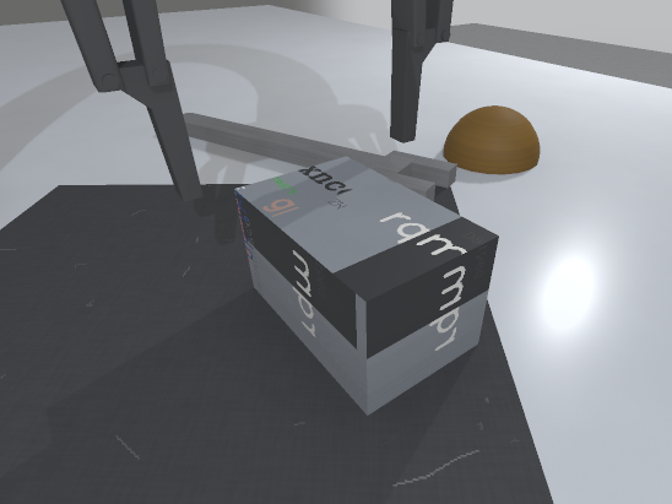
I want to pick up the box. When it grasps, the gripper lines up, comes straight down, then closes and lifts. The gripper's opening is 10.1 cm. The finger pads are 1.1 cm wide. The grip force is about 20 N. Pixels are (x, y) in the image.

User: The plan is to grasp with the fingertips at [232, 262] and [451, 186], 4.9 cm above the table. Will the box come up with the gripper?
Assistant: Yes
